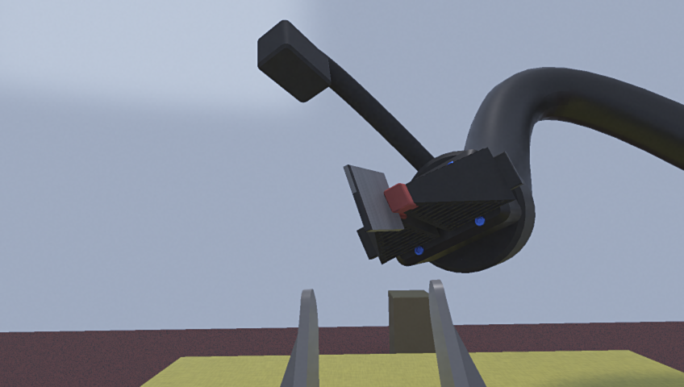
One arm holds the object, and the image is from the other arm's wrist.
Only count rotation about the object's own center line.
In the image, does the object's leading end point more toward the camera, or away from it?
Toward
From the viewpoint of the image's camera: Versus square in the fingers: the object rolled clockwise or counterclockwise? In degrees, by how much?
5° clockwise
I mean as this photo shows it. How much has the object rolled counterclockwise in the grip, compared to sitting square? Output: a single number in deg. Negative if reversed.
-5
